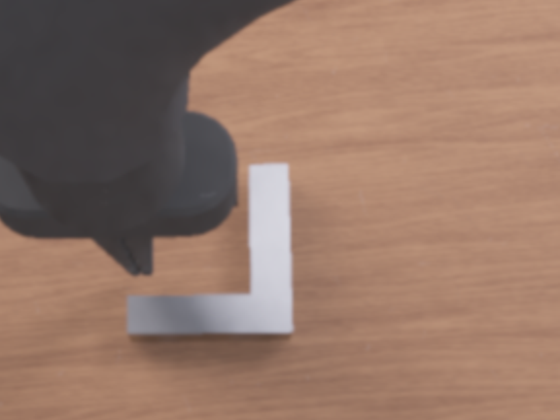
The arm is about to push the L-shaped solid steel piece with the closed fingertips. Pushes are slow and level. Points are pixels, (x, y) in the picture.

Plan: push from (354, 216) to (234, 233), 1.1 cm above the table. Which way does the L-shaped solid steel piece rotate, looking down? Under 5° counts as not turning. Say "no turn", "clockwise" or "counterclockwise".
counterclockwise
